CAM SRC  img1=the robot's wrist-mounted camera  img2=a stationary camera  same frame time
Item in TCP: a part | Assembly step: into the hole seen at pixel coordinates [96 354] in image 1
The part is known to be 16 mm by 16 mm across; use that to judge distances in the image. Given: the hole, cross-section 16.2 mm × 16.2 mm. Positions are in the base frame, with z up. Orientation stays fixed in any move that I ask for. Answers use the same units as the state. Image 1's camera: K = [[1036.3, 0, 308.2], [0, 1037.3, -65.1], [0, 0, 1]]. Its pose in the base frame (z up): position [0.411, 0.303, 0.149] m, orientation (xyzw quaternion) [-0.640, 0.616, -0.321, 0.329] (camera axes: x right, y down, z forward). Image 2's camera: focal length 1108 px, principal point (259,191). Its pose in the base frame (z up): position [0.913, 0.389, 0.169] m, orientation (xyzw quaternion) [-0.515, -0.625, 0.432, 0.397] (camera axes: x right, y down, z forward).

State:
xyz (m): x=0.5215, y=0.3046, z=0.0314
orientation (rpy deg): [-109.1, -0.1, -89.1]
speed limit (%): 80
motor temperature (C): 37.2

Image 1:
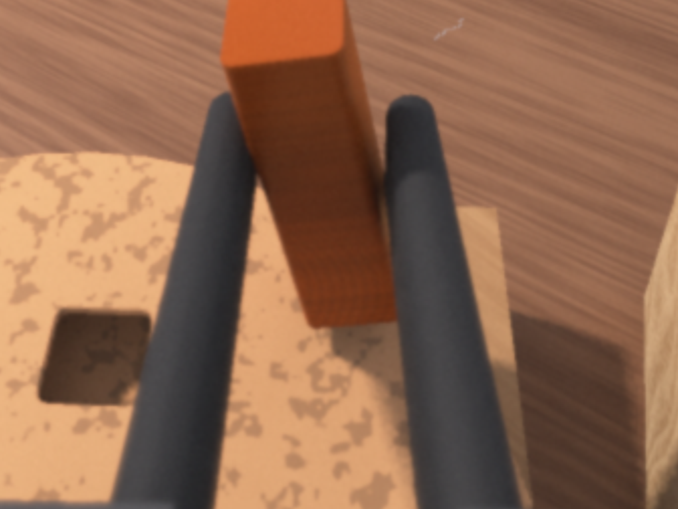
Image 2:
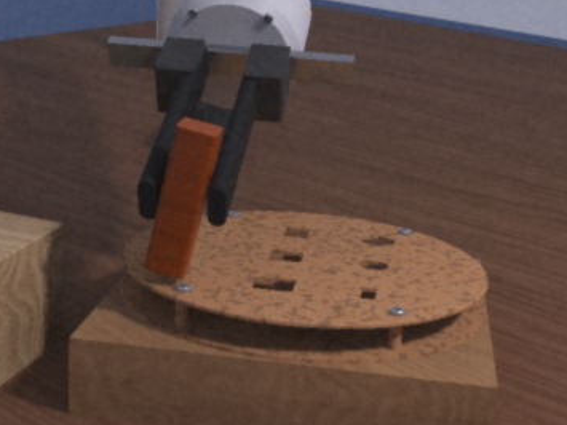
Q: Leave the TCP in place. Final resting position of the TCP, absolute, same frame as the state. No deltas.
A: x=0.5215, y=0.3046, z=0.0314
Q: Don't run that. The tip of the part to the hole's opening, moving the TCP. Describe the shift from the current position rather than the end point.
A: x=-0.0108, y=0.0414, z=-0.0064
